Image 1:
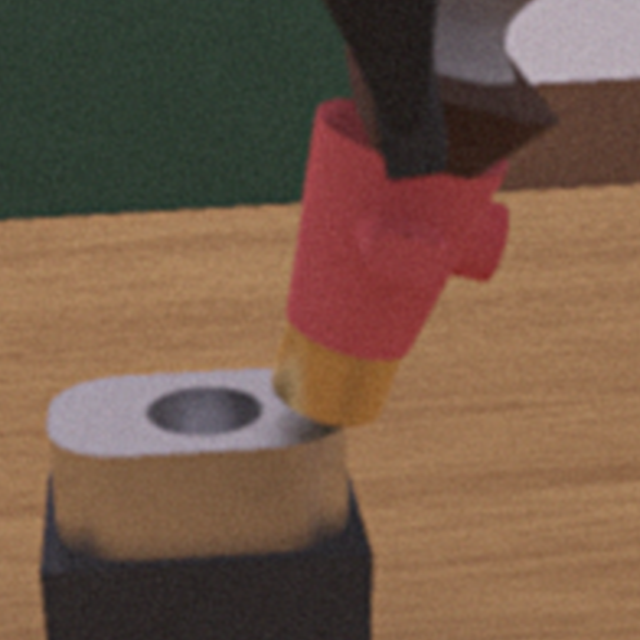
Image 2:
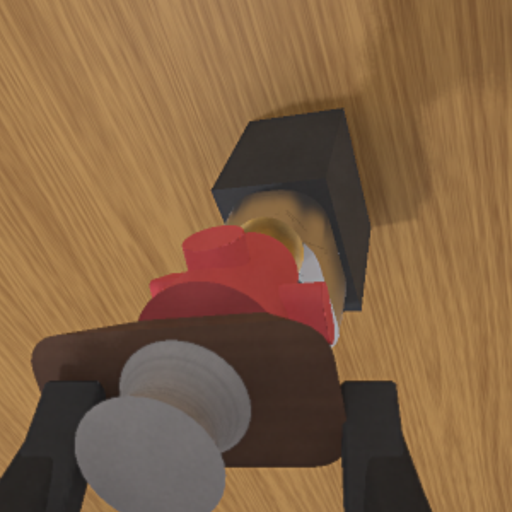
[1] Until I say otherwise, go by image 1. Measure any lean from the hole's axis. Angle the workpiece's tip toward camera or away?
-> toward
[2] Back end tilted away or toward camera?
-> toward
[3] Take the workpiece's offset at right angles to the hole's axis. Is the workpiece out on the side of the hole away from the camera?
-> No
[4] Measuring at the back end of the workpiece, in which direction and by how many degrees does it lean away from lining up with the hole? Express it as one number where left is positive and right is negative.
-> -17°
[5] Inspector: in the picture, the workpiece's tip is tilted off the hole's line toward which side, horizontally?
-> Left
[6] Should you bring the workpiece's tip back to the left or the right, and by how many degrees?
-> The right, 17°
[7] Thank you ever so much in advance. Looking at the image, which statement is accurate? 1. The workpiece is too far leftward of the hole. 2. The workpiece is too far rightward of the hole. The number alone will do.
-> 2
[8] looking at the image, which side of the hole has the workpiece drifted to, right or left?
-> right
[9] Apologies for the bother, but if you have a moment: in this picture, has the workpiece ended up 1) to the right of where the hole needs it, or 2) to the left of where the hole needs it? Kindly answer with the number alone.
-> 1
